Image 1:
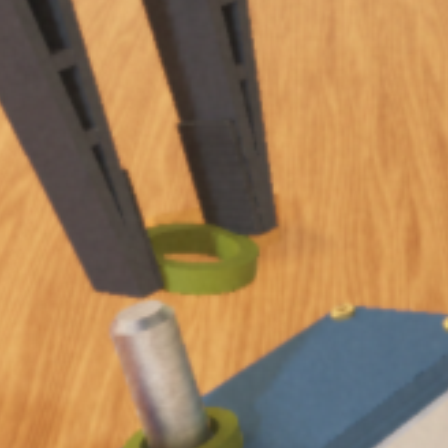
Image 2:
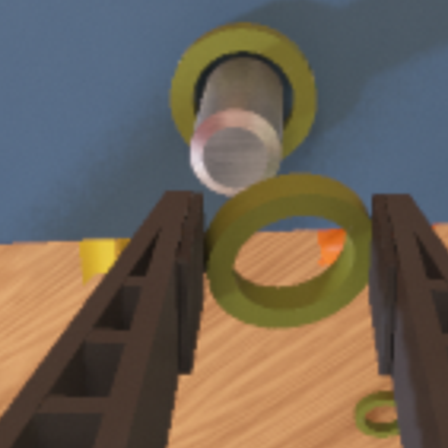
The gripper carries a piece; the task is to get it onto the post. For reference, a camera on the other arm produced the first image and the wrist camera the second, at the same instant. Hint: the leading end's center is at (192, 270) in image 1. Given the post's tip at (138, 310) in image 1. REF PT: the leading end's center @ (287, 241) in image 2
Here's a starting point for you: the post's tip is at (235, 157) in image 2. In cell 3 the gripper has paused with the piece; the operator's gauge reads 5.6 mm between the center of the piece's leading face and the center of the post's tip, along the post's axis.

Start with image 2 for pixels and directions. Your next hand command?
Tilt the piece's back end 13 degrees to the left and 15 degrees nearer to the camera, pivoting on its leading end. Shift the piece 8 mm to the left and 9 mm nearer to the camera. Then guide it straight on.
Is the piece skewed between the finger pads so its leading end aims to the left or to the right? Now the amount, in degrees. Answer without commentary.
left, 12 degrees
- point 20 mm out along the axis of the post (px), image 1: (104, 206)
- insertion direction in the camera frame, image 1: [0.27, 0.88, 0.40]
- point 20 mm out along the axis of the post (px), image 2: (226, 216)
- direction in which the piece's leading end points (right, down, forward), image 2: [-0.23, -0.59, 0.77]
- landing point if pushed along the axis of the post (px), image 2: (287, 224)
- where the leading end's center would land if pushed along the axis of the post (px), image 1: (200, 299)
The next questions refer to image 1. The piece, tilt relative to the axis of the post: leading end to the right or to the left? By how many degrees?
left, 19 degrees
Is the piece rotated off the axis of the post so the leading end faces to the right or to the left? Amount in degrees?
left, 19 degrees
